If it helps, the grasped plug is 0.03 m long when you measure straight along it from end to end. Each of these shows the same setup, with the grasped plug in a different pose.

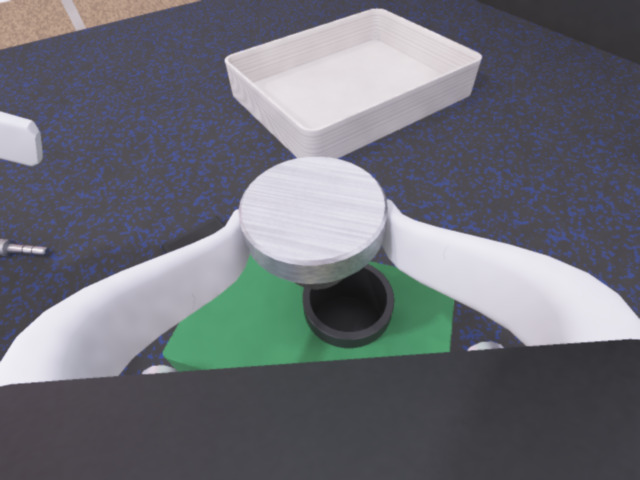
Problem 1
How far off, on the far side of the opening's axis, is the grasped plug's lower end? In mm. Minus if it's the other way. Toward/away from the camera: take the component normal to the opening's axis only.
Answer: -1.6
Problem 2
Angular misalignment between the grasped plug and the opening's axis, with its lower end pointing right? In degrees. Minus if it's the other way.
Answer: 0
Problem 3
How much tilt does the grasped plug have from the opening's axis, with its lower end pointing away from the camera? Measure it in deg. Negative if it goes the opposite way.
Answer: 0
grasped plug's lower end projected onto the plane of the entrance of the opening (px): (319, 299)

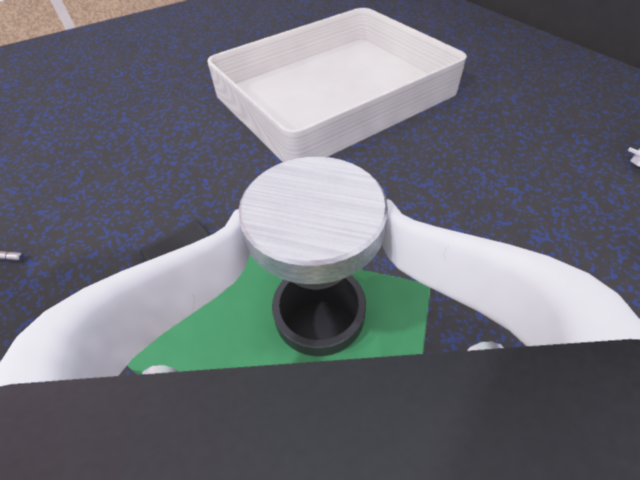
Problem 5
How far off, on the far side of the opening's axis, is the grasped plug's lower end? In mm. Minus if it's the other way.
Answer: 2.7
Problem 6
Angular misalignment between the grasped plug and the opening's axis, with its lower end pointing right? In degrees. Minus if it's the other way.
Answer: 0
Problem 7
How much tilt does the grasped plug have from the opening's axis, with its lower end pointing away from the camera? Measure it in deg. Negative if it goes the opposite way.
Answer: 0
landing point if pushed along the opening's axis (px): (319, 296)

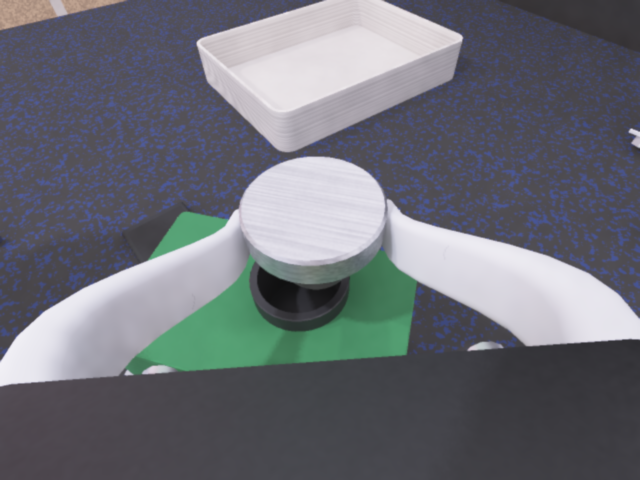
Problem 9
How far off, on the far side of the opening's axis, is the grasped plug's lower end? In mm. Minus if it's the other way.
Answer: -1.4
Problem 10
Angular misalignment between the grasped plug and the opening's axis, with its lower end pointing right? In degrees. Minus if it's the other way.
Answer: 0
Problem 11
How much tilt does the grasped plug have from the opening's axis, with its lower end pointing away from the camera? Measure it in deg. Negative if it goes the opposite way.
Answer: 0
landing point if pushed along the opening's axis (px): (317, 275)
